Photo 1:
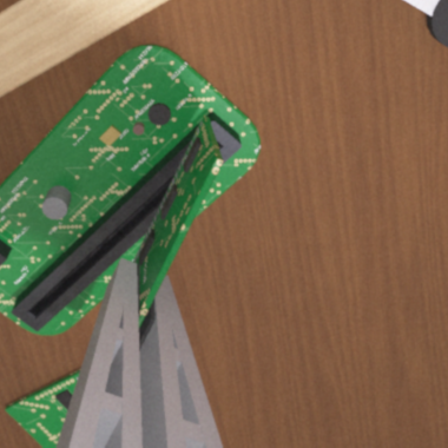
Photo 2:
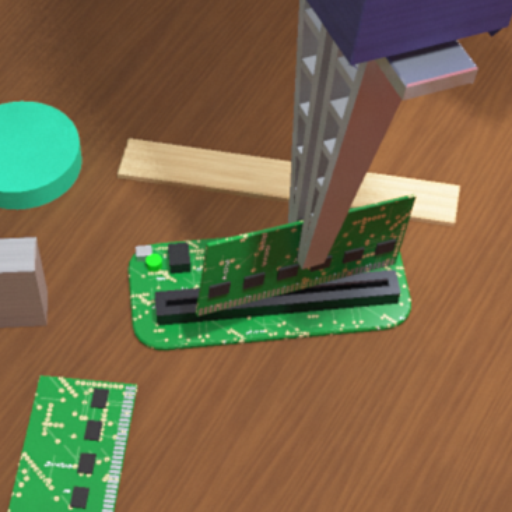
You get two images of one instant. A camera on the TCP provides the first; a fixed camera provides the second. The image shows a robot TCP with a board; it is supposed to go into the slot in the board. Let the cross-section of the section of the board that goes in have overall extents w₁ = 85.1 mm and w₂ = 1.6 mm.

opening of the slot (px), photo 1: [117, 236]
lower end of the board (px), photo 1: [142, 246]
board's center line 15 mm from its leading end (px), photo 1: [140, 273]
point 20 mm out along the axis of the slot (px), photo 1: [109, 280]
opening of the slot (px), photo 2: [277, 292]
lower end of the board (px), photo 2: [298, 288]
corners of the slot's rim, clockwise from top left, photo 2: [168, 299], [384, 279], [385, 285], [168, 305]
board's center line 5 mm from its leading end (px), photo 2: [300, 279]
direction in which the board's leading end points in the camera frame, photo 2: [-0.13, 0.63, 0.77]
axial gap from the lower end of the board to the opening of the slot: 8 mm
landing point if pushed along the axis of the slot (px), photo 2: [297, 300]
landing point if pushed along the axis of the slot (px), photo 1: [144, 230]

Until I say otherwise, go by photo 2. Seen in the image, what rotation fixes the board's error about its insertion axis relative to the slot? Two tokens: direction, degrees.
clockwise 18

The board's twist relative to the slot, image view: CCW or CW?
CCW

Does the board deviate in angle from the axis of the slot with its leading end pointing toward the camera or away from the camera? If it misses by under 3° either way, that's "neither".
toward

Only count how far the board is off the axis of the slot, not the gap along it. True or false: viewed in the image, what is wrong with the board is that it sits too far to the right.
True

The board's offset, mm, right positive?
8 mm

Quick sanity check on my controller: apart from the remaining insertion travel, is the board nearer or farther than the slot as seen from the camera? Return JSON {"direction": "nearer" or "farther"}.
{"direction": "nearer"}

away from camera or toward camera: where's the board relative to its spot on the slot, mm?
toward camera, 3 mm

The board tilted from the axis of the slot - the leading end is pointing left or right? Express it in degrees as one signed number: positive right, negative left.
-7

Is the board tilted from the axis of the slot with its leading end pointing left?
yes
